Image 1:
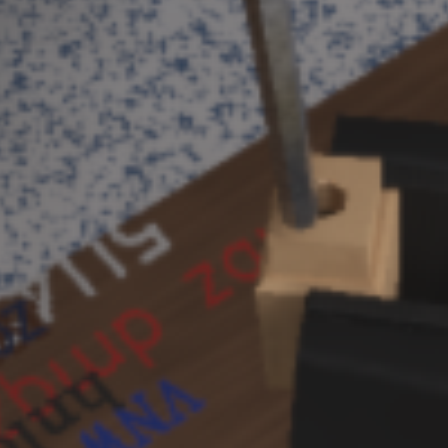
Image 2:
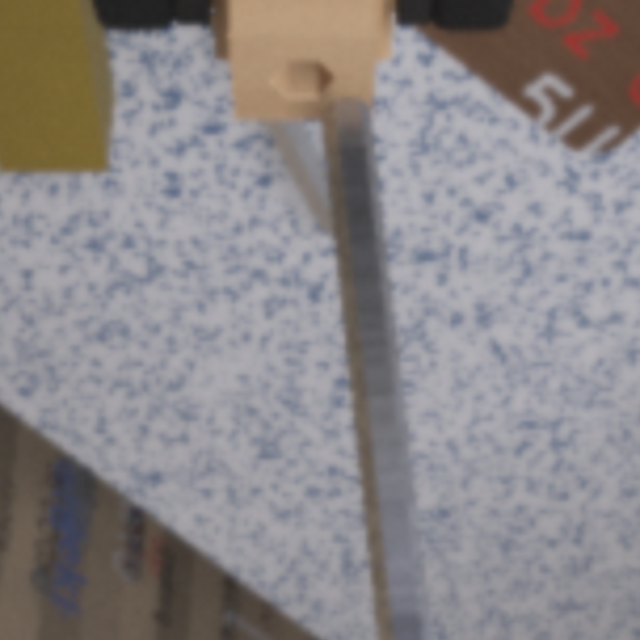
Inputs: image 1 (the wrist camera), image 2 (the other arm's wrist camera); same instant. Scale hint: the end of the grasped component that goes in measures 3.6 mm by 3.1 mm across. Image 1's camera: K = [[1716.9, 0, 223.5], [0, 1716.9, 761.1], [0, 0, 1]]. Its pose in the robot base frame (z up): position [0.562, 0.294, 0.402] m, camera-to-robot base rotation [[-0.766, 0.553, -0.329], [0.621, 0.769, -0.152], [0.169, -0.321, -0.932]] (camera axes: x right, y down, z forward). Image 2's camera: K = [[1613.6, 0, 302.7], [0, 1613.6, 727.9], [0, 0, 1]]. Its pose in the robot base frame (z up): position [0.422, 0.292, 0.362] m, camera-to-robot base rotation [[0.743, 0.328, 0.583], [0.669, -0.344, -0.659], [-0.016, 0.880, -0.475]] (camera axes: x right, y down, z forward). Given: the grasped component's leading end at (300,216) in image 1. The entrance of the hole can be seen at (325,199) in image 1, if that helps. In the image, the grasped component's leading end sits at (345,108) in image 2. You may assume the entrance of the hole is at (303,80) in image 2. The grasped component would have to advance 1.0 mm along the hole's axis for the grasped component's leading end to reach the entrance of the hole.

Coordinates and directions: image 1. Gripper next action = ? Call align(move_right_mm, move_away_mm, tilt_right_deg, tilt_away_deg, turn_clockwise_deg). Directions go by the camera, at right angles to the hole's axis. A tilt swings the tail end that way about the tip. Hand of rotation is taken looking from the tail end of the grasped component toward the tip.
align(2.4, 2.5, 3, 5, -2)
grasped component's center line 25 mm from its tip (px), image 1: (272,39)
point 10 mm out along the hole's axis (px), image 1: (321,125)
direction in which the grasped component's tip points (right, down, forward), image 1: [0.13, 0.26, 0.96]
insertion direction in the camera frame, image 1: [0.09, 0.35, 0.93]
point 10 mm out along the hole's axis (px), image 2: (303,210)
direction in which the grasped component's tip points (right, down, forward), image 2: [-0.10, -0.97, 0.20]
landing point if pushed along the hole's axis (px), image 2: (345,96)
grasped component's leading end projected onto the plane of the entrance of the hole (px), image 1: (301,223)

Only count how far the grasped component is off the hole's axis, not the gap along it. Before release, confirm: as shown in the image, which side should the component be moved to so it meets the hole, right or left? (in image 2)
Left

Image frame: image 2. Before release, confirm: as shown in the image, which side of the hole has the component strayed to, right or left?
Right

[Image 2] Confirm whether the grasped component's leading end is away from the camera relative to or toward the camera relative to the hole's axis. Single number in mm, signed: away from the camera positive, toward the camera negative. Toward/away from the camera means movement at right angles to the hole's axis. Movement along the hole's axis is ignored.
2

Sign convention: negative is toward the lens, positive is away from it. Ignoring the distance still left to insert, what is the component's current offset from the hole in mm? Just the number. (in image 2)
2
